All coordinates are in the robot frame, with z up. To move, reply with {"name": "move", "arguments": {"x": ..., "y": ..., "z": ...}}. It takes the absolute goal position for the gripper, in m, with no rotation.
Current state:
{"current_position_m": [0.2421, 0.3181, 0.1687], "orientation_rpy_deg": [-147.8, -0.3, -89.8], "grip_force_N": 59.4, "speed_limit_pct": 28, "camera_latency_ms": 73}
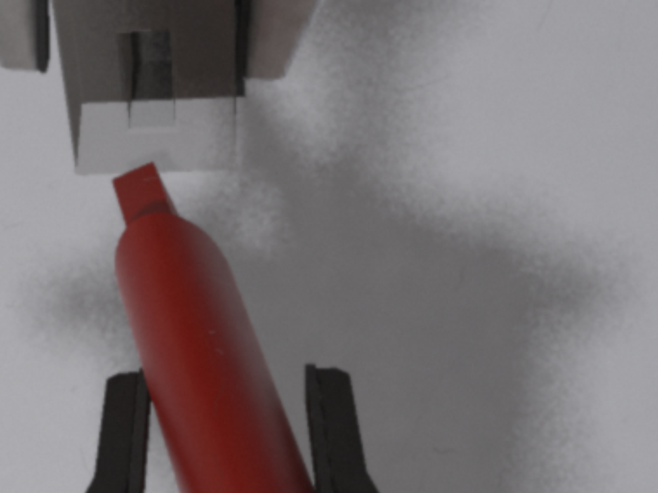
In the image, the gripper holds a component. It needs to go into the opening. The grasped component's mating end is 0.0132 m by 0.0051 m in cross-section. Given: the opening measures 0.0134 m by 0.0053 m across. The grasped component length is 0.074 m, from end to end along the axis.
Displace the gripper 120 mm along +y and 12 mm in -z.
{"name": "move", "arguments": {"x": 0.2421, "y": 0.4381, "z": 0.1567}}
